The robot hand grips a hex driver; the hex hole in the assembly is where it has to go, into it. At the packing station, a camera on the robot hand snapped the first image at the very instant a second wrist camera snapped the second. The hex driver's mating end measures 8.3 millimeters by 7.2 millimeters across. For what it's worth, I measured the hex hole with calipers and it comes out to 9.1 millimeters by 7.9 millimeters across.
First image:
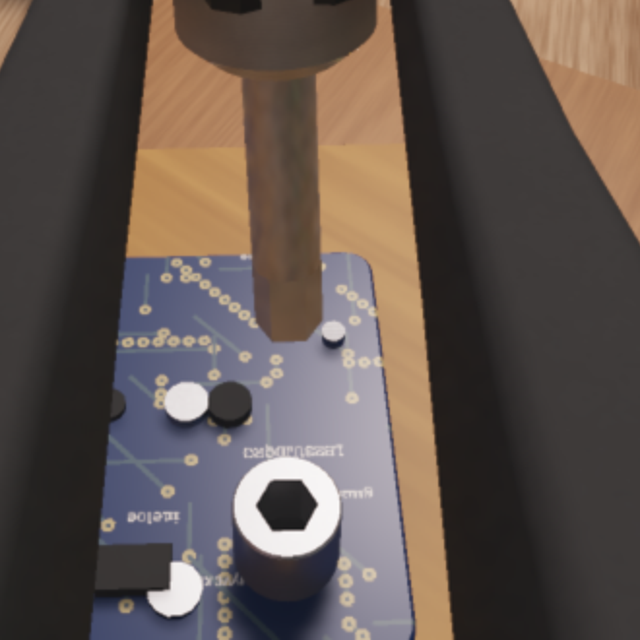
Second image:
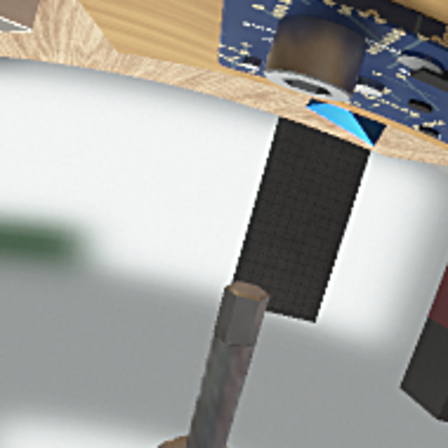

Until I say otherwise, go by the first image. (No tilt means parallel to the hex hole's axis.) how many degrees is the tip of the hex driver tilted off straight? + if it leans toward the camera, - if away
+9°
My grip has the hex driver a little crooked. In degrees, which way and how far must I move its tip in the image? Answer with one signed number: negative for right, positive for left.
2°
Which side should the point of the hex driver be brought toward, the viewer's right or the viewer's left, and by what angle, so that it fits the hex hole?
The viewer's left, 2°
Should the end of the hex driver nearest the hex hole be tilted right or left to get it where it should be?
left
